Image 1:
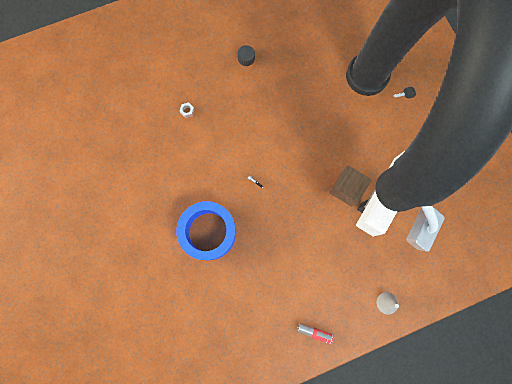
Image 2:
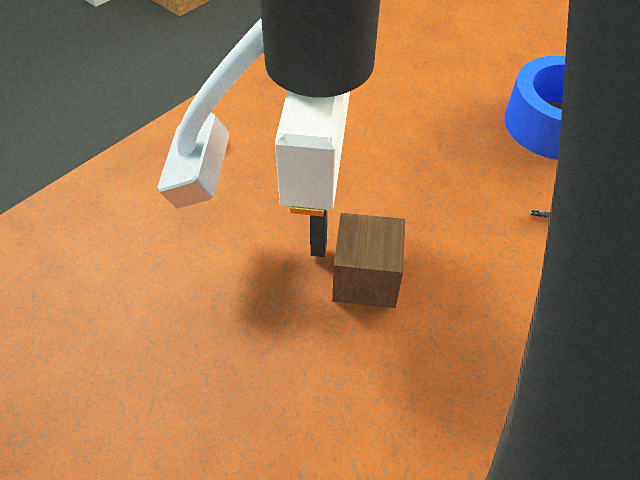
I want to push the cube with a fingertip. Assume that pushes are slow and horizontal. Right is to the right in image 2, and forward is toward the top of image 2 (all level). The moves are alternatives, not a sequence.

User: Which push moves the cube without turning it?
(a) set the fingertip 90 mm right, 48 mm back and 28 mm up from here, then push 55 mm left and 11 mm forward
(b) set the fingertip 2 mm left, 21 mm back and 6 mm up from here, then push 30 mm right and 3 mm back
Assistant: (b)

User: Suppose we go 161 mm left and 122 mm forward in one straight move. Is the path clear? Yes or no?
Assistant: Yes

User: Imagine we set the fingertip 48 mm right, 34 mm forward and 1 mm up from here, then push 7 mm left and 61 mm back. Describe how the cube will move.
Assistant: It slides along with almost no turn.

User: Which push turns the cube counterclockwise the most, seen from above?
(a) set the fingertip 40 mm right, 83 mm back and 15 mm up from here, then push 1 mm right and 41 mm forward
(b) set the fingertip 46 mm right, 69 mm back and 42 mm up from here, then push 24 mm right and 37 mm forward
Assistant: (b)

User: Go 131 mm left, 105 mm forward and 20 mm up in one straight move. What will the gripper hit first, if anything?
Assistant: Nothing

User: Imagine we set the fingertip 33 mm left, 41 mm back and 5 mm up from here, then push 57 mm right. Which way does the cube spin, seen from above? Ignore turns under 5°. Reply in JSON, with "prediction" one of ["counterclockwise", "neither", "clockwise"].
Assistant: {"prediction": "counterclockwise"}
